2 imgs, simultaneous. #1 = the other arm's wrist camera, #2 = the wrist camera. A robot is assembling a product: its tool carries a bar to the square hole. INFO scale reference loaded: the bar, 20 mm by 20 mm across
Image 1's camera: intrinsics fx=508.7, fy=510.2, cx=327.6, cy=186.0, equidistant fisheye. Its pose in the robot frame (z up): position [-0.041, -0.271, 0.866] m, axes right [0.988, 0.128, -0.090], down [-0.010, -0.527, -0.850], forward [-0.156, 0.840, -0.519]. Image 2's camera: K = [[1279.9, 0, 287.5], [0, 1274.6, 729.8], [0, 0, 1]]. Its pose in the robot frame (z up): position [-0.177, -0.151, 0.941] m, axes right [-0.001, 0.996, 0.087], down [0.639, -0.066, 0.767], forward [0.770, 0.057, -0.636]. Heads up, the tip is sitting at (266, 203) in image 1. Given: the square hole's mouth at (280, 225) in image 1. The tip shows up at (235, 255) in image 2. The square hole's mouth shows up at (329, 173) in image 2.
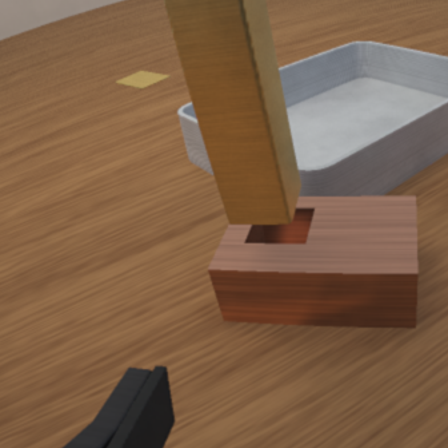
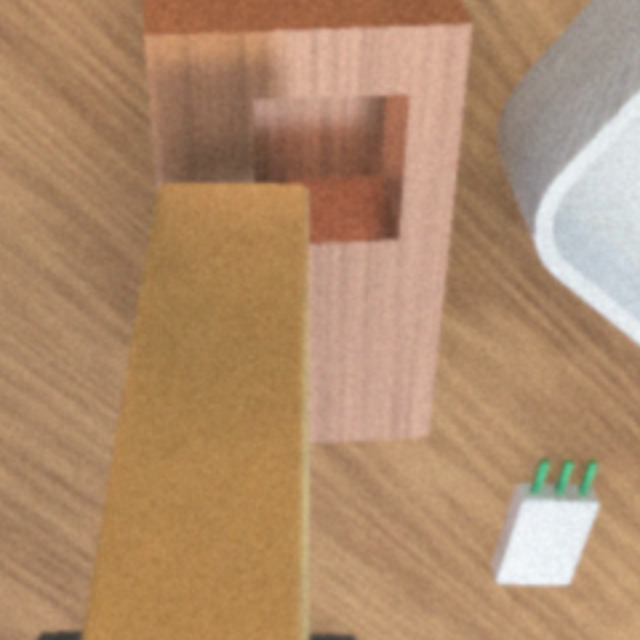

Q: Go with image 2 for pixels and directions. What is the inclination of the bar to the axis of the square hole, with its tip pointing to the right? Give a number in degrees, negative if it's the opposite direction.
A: 5
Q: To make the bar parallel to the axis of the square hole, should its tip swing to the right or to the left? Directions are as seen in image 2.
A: left
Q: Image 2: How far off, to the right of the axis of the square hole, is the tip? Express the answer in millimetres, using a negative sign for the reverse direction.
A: -14.9
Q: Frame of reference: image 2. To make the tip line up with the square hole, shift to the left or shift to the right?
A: right
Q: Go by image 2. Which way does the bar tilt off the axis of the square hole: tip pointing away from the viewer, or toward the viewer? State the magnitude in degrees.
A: away, 2 degrees
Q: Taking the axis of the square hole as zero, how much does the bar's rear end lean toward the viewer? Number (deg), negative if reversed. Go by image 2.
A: 2
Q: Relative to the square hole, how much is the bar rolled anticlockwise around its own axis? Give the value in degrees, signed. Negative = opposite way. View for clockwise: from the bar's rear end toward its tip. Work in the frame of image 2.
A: 0
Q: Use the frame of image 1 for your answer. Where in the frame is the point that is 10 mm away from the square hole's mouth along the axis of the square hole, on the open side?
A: (276, 201)
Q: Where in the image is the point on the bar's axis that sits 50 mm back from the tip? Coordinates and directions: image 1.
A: (229, 54)
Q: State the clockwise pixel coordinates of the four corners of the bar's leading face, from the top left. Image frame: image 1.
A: (243, 184), (302, 182), (291, 224), (227, 224)
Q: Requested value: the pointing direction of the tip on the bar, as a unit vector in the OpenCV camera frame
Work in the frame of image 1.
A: [0.13, 0.79, 0.60]
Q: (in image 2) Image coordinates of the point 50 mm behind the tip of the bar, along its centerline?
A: (217, 486)
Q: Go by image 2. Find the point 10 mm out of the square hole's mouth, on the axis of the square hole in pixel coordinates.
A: (337, 208)
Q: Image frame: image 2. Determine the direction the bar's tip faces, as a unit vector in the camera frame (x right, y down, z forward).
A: [0.01, -0.75, 0.66]
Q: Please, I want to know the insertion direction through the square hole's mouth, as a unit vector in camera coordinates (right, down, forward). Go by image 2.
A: [-0.09, -0.77, 0.64]
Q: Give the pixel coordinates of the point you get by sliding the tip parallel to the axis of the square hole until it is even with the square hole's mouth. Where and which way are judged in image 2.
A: (227, 185)
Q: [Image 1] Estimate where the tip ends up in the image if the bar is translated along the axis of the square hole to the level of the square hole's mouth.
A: (275, 251)
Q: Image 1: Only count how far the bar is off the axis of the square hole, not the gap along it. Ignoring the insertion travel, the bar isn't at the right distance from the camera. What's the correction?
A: Move it farther from the camera.
